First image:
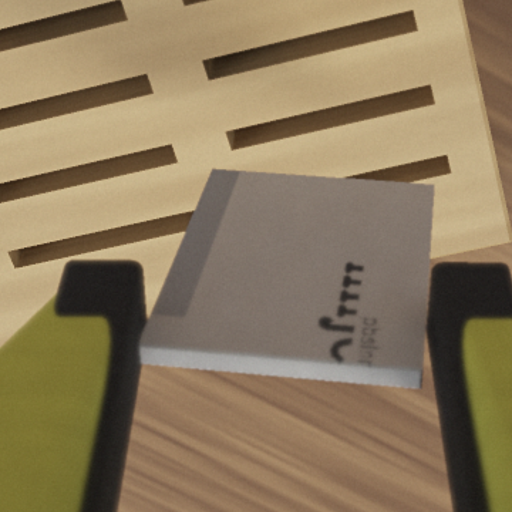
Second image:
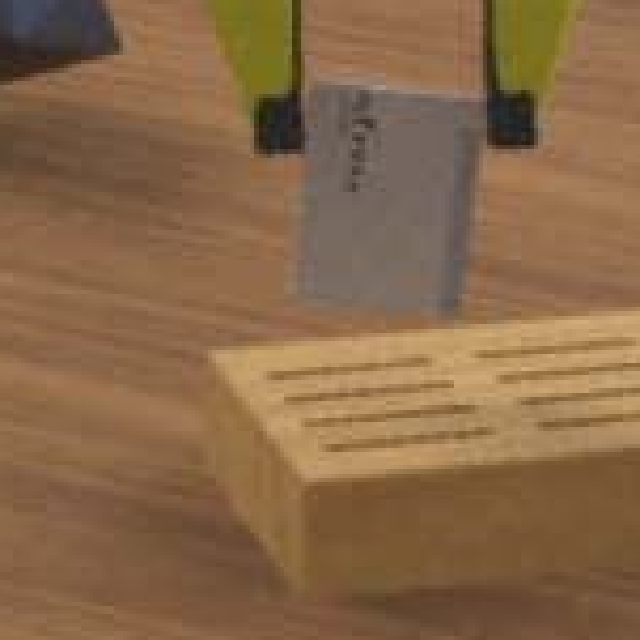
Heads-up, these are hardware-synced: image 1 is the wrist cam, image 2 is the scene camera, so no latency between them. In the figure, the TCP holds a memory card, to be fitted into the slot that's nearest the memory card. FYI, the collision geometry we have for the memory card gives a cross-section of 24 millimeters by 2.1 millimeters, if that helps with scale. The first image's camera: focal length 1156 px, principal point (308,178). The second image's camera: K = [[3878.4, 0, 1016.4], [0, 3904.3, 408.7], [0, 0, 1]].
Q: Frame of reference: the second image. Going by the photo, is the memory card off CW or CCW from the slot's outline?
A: It's off 16° CW.

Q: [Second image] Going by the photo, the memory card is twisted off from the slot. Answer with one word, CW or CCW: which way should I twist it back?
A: CCW

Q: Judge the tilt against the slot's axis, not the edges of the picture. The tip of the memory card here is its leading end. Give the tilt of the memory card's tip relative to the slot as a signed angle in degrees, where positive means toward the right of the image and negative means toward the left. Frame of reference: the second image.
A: -5°

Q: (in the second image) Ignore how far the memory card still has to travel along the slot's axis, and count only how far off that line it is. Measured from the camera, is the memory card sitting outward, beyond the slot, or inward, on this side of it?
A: Outward

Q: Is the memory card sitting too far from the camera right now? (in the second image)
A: Yes

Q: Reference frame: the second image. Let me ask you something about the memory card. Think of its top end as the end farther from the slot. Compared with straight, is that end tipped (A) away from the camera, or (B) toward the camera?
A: A

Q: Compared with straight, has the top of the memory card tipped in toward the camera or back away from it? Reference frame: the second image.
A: It has tipped 2 degrees back away from the camera.
